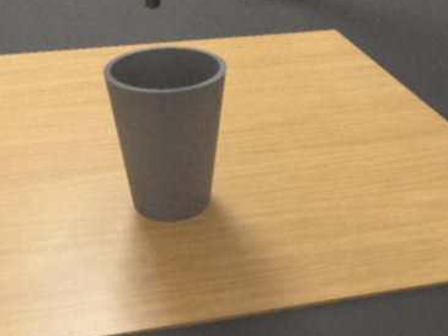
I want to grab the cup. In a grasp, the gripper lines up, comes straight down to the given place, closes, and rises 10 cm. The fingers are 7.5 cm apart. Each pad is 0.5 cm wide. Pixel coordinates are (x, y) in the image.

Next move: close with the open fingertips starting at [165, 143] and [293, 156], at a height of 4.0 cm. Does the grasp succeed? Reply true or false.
true
